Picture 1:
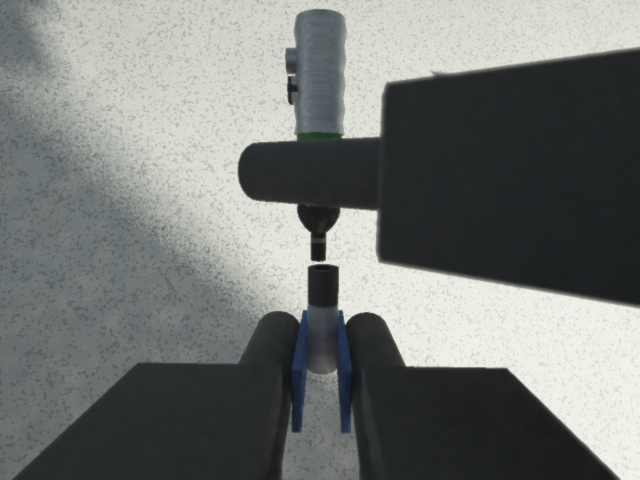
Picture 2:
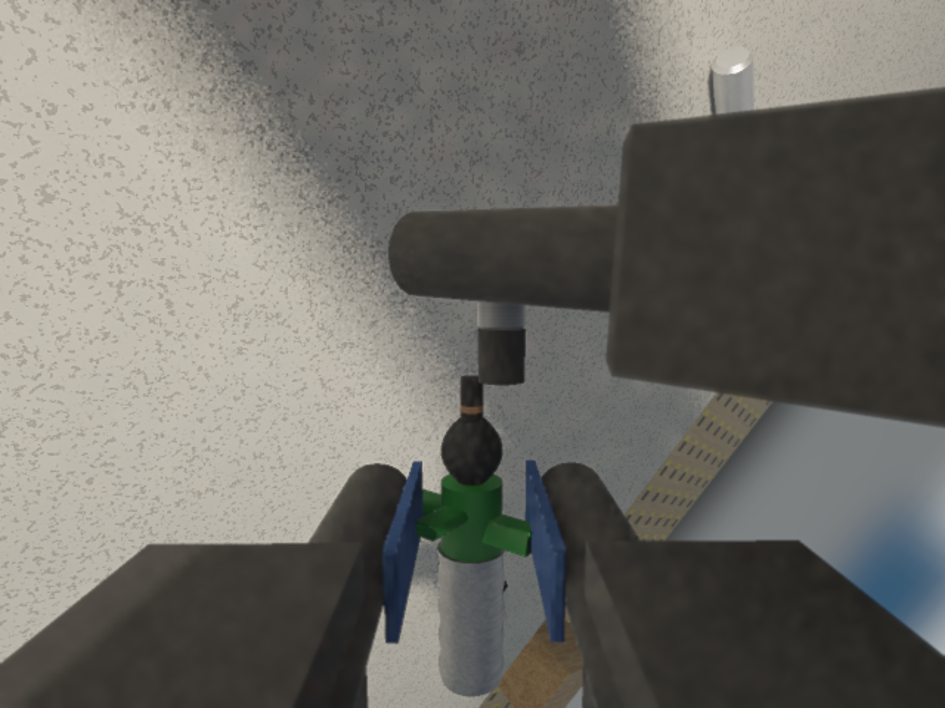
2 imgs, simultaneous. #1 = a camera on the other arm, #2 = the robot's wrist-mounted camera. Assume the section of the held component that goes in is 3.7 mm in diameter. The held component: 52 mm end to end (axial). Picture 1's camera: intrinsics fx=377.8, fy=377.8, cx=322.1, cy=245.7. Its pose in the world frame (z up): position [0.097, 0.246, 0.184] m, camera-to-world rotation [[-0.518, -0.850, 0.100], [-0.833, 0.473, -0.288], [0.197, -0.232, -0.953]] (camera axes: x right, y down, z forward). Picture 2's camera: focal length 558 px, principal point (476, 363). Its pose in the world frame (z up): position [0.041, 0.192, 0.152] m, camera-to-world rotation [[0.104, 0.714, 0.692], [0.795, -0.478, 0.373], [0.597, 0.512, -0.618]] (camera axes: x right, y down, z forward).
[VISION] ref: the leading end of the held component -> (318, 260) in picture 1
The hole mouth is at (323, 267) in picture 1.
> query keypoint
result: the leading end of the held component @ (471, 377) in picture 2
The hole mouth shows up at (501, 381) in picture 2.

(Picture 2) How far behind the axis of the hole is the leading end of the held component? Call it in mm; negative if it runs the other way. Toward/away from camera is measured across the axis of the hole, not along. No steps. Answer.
4.7
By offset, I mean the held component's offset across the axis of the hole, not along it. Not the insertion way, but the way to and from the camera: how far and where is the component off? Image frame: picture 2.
4.7 mm too far from the camera
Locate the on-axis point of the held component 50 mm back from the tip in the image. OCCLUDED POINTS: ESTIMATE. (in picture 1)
(320, 27)
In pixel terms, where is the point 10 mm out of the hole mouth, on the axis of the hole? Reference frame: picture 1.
(323, 222)
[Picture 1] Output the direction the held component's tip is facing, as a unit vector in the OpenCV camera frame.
[-0.01, 0.98, 0.19]
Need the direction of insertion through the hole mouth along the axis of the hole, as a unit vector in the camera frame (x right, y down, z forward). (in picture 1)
[-0.01, 0.98, 0.20]
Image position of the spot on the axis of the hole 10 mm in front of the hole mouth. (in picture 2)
(501, 446)
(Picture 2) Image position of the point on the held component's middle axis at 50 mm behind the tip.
(471, 666)
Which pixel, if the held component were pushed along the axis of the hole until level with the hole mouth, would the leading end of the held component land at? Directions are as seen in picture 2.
(471, 375)
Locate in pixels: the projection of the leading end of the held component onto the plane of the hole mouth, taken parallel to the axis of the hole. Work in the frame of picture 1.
(318, 260)
